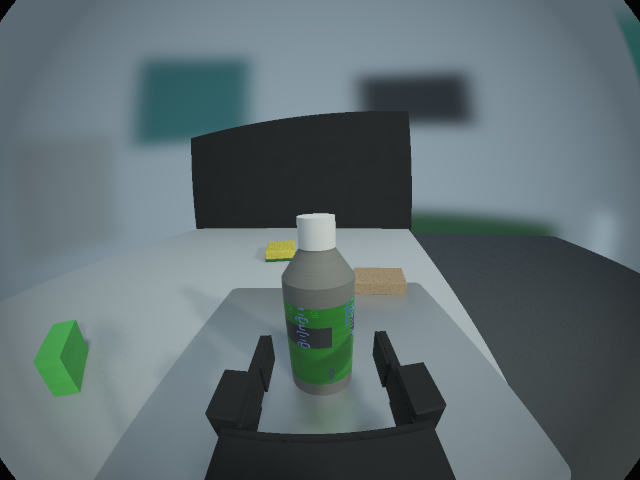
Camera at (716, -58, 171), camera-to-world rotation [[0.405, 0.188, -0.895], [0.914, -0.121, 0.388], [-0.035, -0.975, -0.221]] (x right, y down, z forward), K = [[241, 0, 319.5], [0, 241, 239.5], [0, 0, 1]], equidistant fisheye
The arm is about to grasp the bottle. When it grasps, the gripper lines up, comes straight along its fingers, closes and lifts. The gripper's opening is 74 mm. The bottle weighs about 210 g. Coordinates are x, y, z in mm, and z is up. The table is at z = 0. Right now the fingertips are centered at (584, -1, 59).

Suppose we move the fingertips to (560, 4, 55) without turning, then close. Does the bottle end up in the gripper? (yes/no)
yes

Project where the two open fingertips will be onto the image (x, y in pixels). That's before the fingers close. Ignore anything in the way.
(273, 333) and (362, 330)

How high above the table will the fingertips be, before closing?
55 mm
